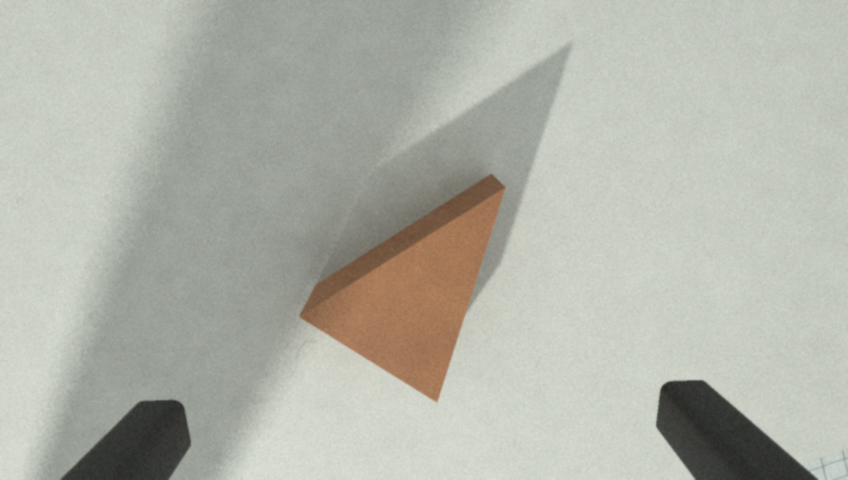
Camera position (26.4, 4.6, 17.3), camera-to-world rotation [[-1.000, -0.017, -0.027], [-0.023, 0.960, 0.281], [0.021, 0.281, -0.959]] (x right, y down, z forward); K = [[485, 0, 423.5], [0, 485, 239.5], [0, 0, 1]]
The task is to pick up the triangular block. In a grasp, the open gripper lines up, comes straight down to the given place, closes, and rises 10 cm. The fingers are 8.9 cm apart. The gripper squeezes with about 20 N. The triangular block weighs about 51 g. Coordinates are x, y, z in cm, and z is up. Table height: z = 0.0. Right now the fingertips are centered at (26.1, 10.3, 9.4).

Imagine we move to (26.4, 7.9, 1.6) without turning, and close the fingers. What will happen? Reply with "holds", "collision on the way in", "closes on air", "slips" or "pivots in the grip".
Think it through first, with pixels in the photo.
Open fingertips: (274, 208) and (544, 199)
Their height above the table: 1.6 cm
Way in: clear.
The fingers overlap it by 1.2 cm from their tips.
Width at the pads: 1.4 cm
Once gripped, the pads press on it about 20° from head-on.
Weight: about 51 g
Center of mass: (412, 290), 3.8 cm horizontally from the middle of where it's gripped
The pads can hold that.
Answer: holds
